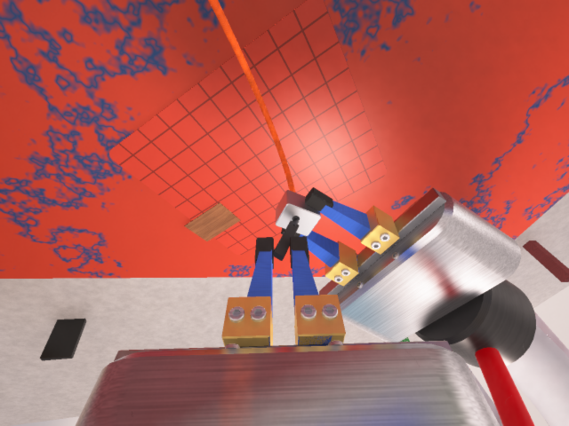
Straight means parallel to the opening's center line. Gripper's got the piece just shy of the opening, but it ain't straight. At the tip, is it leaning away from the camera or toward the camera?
Away

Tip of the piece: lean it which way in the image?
Left

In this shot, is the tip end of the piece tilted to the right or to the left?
It's tilted to the right.
